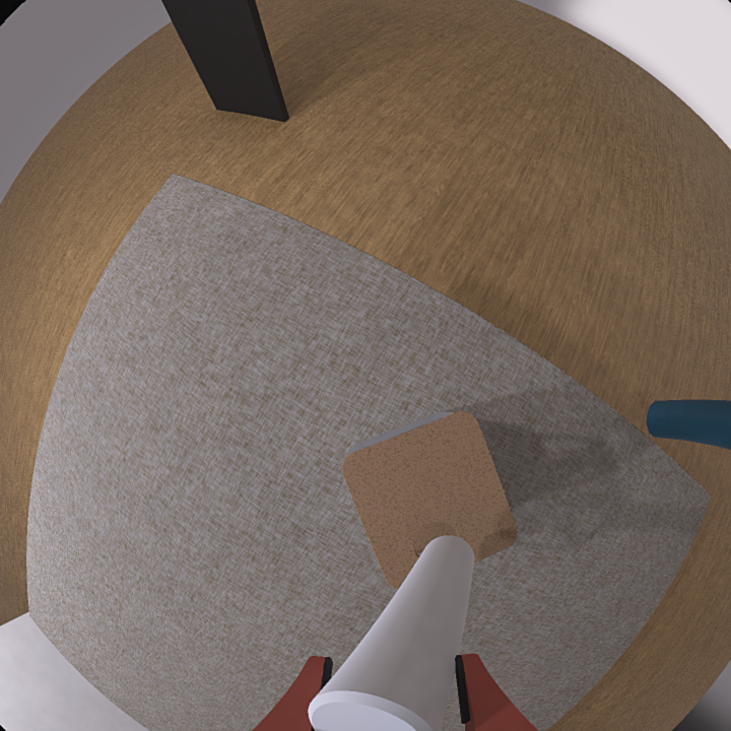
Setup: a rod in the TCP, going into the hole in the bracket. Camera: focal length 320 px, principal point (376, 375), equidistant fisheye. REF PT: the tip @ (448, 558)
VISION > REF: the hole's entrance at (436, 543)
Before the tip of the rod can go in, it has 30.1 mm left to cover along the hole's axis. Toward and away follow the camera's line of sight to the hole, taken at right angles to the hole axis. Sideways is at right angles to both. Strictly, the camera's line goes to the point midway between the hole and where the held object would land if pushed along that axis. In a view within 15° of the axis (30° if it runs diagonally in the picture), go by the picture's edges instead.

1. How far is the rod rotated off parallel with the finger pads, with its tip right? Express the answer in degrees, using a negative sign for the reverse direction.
17
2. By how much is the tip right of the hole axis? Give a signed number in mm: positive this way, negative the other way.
3.0
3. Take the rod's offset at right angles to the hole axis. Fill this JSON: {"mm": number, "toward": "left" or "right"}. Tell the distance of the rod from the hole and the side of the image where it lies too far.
{"mm": 3.0, "toward": "right"}
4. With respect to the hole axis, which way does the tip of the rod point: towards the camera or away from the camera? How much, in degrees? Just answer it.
away, 8°
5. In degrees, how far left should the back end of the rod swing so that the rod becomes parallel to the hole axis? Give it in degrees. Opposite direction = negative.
-15
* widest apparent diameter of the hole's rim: 46 px
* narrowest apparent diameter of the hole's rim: 41 px
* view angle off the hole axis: 20°
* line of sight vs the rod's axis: 21°
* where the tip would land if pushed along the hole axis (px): (441, 543)
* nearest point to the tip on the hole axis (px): (443, 558)
